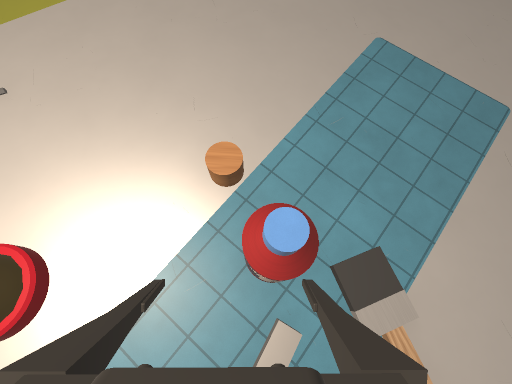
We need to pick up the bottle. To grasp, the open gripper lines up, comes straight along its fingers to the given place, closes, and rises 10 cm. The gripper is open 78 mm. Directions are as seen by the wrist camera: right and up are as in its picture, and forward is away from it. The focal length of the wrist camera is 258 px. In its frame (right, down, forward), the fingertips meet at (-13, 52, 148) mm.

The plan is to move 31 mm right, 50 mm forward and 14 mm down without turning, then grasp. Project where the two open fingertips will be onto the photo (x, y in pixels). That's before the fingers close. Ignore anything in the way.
(228, 277) and (330, 277)

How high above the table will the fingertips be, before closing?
70 mm

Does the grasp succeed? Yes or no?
No
